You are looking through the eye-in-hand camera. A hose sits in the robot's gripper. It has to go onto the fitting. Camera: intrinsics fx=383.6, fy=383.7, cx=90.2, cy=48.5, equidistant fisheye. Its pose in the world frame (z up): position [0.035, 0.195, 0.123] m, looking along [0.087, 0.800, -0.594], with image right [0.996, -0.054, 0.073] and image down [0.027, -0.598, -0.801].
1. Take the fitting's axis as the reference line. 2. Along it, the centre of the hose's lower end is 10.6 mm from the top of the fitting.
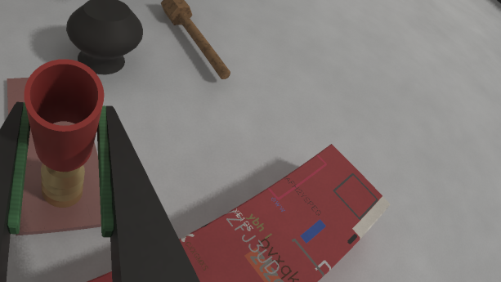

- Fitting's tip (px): (63, 163)
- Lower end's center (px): (63, 144)
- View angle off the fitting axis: 36°
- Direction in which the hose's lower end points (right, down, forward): [-0.06, 0.53, 0.84]
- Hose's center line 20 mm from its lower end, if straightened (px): (65, 98)
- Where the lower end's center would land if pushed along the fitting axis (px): (63, 164)
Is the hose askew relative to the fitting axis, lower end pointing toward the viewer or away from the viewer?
Away
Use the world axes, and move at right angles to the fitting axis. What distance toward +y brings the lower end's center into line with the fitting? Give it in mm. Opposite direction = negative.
0
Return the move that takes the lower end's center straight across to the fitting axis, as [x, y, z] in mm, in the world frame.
[0.0, 0.1, 0.0]
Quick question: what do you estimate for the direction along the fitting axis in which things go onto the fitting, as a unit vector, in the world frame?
[0.00, 0.00, -1.00]
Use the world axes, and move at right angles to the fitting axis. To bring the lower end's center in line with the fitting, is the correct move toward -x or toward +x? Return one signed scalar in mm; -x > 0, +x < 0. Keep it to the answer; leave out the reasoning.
0
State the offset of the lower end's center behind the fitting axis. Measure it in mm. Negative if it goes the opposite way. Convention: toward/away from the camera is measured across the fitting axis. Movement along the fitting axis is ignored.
0
